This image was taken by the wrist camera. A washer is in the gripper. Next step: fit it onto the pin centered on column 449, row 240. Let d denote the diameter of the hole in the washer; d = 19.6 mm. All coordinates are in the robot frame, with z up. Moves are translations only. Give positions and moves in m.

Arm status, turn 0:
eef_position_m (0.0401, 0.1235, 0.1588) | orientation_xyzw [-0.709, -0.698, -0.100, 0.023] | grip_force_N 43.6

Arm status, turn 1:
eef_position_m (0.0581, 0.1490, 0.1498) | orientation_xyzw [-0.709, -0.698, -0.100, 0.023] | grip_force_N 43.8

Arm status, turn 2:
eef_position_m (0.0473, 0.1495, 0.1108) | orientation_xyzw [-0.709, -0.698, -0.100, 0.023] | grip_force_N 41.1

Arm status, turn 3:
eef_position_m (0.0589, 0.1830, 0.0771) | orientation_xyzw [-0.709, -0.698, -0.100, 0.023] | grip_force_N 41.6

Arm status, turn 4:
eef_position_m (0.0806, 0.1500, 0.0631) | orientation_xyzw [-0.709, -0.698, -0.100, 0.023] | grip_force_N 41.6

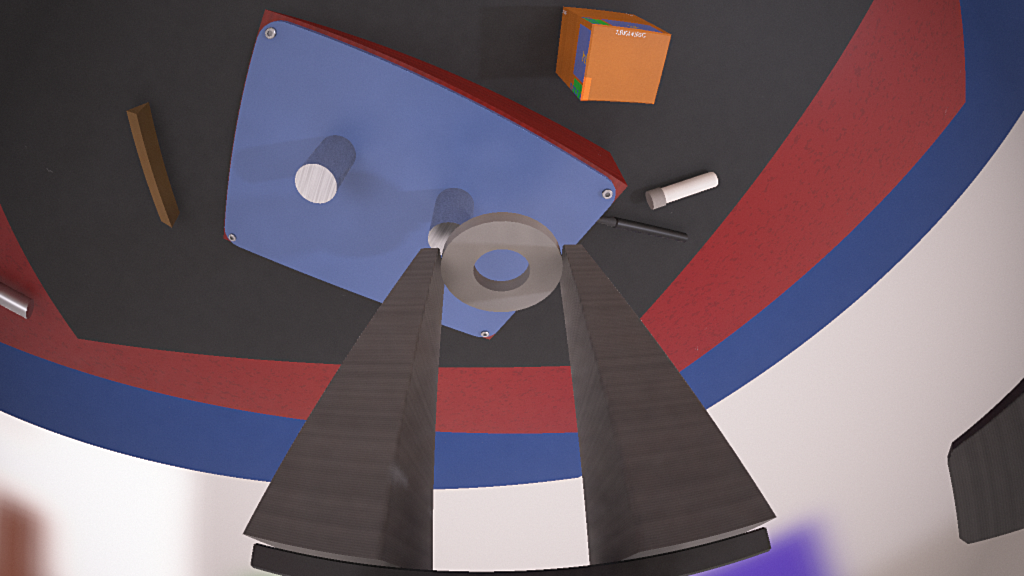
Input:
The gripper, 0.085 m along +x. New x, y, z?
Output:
(0.1656, 0.1500, 0.0631)

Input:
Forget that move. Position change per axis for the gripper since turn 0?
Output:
(0.0405, 0.0265, -0.0957)
